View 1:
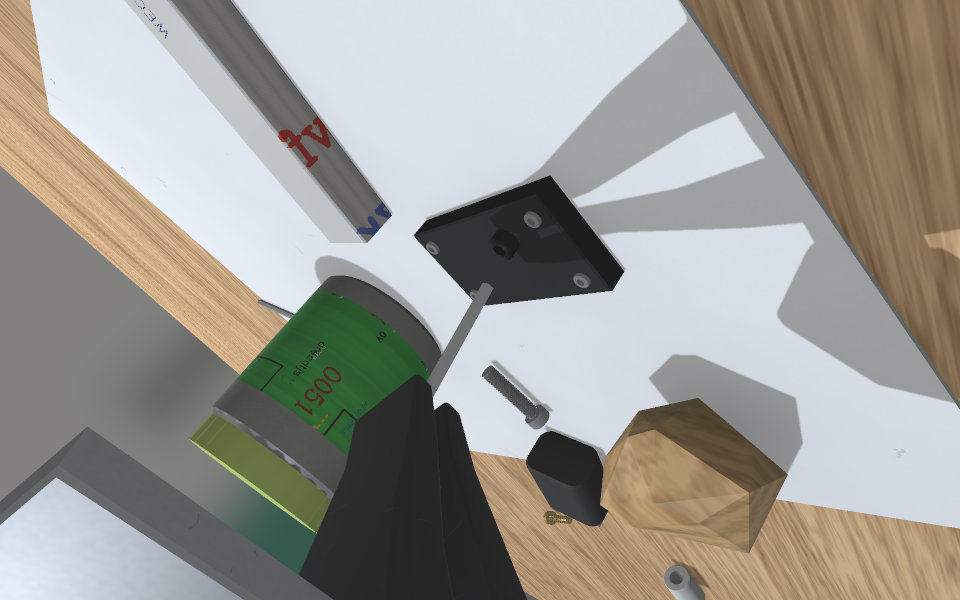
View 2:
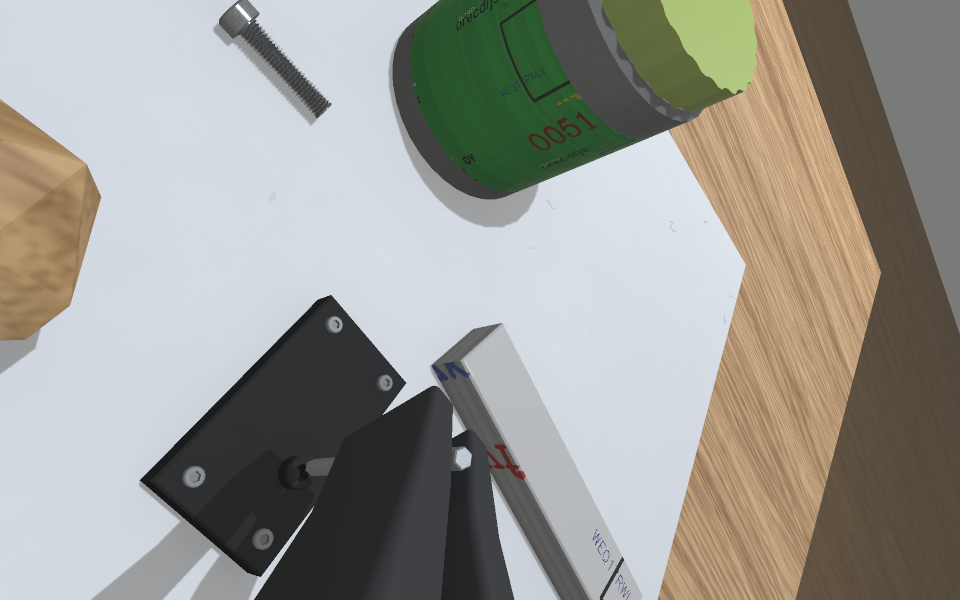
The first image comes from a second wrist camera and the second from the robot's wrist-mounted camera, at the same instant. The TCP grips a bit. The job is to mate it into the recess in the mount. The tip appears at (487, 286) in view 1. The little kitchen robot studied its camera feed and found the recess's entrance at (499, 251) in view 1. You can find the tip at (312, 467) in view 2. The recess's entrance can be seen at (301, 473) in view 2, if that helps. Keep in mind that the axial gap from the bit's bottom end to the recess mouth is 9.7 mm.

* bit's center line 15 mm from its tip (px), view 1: (460, 335)
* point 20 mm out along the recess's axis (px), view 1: (455, 308)
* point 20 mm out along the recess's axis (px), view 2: (350, 475)
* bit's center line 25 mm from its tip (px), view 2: (369, 464)
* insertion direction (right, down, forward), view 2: [-0.69, 0.18, 0.71]
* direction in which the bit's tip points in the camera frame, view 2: [-0.61, 0.23, 0.76]
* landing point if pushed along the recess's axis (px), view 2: (290, 466)
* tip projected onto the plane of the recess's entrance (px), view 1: (507, 259)

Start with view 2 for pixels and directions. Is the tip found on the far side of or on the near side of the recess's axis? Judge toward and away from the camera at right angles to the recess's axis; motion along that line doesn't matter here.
near side

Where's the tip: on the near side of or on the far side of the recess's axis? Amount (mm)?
2.8 mm to the near side

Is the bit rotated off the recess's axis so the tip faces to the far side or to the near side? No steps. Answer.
far side

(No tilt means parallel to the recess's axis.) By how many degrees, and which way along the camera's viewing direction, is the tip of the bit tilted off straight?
6° away from the camera

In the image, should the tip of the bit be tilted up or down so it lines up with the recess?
up

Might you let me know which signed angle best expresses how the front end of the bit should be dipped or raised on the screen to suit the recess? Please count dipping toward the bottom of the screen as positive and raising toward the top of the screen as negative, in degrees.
-2°

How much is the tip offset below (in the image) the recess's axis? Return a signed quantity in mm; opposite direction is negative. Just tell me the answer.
-1.2

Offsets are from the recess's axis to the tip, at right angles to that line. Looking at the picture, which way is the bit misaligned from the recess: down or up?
Up
